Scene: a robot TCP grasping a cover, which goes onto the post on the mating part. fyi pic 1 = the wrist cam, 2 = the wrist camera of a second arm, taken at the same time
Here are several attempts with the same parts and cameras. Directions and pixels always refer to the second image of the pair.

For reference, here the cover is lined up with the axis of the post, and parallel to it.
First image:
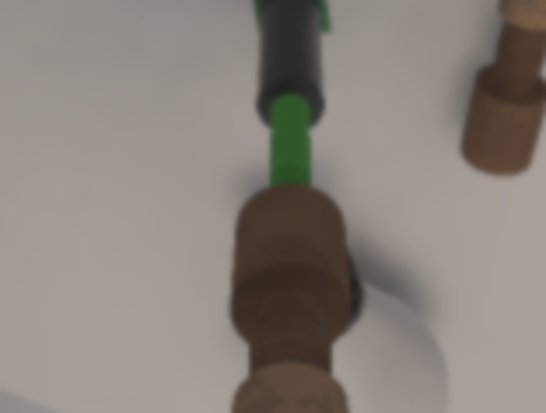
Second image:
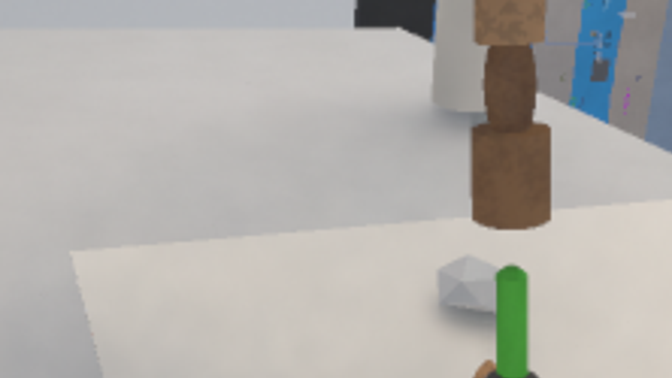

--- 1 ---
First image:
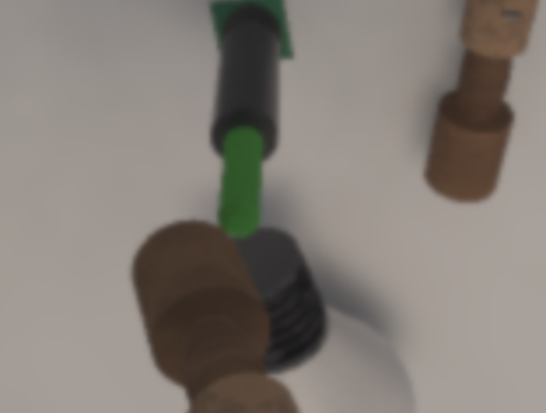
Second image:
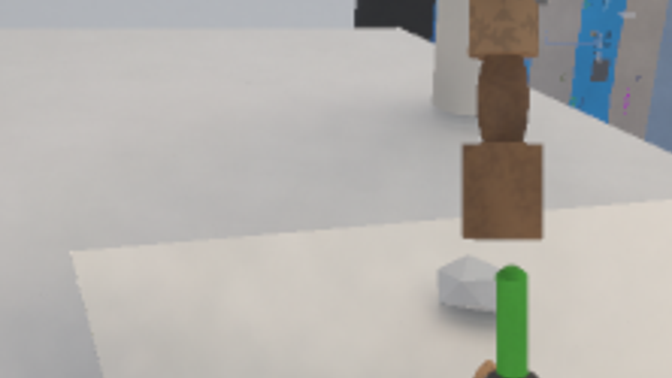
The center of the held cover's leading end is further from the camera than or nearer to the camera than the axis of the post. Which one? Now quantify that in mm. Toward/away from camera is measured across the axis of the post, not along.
nearer, 8.2 mm
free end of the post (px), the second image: (511, 267)
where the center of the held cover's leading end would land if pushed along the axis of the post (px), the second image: (502, 280)
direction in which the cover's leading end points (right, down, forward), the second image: [-0.01, 1.00, -0.01]

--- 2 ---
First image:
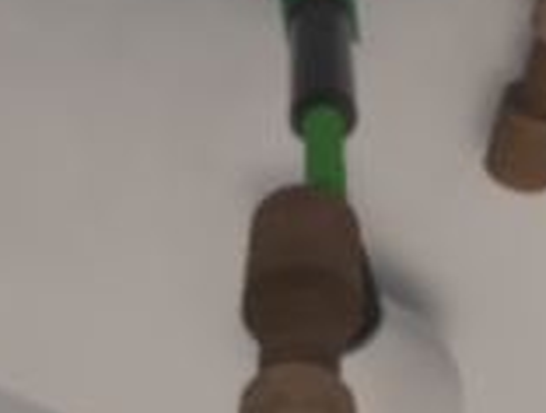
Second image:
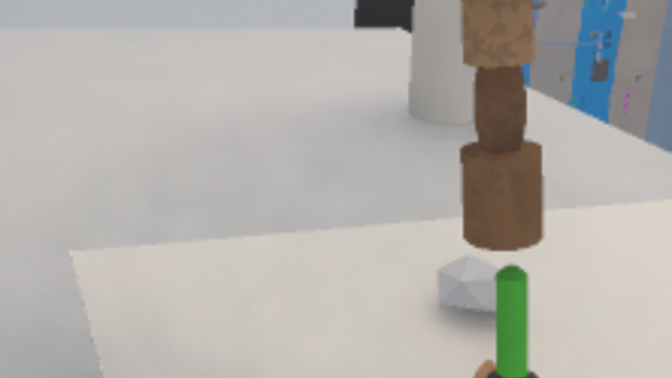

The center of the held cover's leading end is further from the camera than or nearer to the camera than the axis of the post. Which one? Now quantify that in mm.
nearer, 3.1 mm
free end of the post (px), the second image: (511, 267)
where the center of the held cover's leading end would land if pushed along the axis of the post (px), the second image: (503, 272)
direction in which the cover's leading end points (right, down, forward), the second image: [0.08, 0.96, 0.28]
